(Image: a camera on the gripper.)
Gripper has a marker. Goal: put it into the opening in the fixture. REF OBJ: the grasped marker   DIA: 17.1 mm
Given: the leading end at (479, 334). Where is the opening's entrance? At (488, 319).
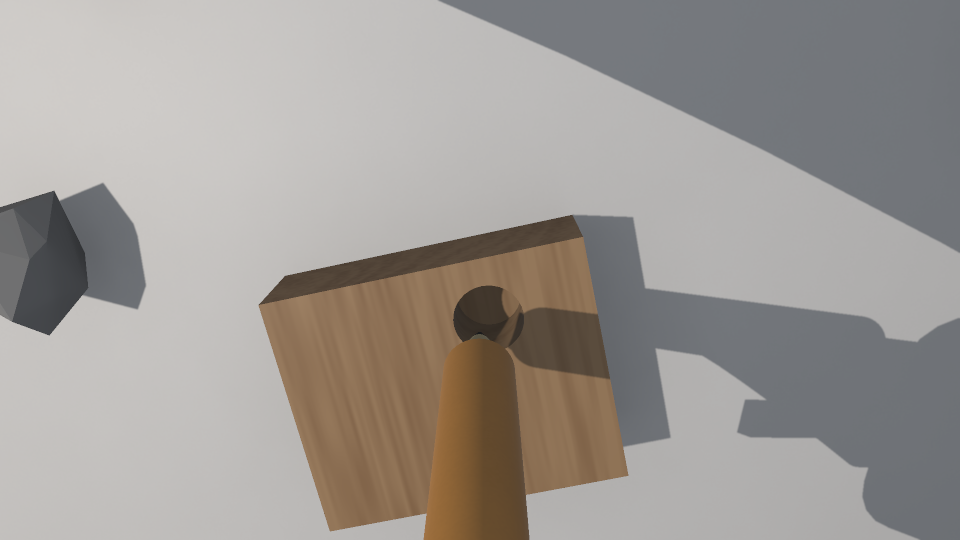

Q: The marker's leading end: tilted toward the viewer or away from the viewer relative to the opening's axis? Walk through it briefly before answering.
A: If it were straight, the marker would be seen about 21° from end-on
It's seen about 23° from end-on
Its back end leans 23 - 21 = 2° away from the viewer, so its leading end points toward the viewer
So: Toward
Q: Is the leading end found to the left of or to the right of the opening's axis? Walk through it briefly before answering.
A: Leading end at (479, 334), opening at (488, 319)
Gap along the axis ≈ 3.8 mm
Pushed straight in, it lands at (479, 329)
Its miss has a component of 8.6 px to the left
Scale that way ≈ 3.71 px/mm
Offset = 8.6 / 3.71 = 2.3 mm
So: Left
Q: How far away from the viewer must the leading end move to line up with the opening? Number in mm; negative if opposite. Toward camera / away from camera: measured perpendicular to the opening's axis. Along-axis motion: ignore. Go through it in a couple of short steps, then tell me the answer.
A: Leading end at (479, 334), opening at (488, 319)
Gap along the axis ≈ 3.8 mm
Pushed straight in, it lands at (479, 329)
Its miss has a component of 10.5 px away from the viewer
Scale that way ≈ 3.5 px/mm
Offset = 10.5 / 3.5 = 3.0 mm
So: -3.0
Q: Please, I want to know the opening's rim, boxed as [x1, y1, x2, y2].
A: [453, 285, 524, 352]
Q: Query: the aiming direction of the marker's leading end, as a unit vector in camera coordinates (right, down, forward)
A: [0.01, -0.31, 0.95]
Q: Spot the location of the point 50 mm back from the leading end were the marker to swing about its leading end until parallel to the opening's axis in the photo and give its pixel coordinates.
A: (476, 422)
